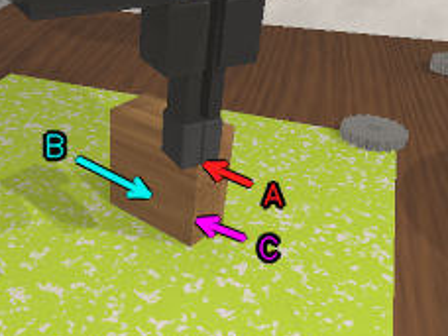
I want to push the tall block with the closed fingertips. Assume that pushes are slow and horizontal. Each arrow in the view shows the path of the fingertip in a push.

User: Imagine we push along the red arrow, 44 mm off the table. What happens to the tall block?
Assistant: It slides along with almost no turn.

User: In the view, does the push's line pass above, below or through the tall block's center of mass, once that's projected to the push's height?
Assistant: Through it

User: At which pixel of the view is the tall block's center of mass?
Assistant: (167, 167)

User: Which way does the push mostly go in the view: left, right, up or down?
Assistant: left

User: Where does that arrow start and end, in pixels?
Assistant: From (249, 183) to (207, 165)
